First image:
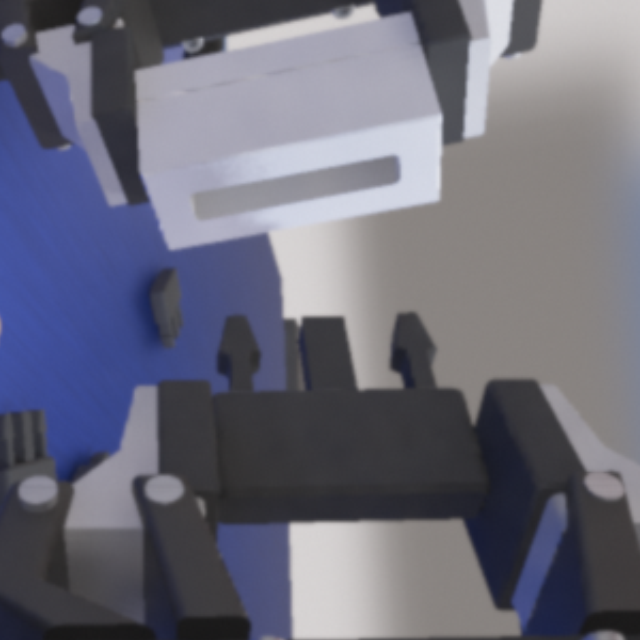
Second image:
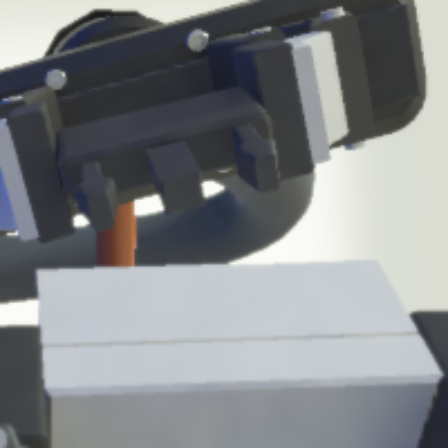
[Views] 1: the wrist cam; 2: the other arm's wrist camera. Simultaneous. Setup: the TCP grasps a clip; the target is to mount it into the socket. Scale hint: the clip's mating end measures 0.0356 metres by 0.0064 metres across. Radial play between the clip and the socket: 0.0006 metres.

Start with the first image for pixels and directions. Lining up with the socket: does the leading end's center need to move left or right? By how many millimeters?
0.4 mm left

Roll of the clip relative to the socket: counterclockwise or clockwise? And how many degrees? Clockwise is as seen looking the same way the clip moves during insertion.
12 deg clockwise

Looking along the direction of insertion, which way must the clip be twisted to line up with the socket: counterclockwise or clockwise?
counterclockwise

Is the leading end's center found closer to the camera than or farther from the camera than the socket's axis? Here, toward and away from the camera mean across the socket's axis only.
Farther

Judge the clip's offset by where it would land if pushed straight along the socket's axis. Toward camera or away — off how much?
8.3 mm away from the camera.

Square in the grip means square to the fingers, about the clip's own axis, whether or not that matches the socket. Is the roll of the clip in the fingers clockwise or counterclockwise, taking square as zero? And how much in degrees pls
2 deg counterclockwise

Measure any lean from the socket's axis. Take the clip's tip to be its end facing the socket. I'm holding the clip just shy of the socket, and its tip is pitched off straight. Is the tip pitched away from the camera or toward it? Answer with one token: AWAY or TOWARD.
AWAY

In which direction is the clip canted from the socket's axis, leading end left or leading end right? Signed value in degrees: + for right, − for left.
0
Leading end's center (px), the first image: (320, 326)
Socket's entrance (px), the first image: (294, 188)
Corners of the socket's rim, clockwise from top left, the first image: (187, 194), (400, 153), (400, 183), (196, 222)
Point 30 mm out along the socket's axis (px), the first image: (318, 330)
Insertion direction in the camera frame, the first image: [-0.06, -0.84, 0.54]
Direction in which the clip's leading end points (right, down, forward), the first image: [-0.03, -0.75, 0.66]
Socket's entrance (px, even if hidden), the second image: (201, 319)
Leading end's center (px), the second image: (183, 193)
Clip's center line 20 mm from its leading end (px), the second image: (165, 154)
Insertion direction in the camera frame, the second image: [0.04, 0.60, -0.80]
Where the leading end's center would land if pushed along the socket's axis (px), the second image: (208, 275)
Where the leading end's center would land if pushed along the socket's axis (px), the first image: (301, 219)
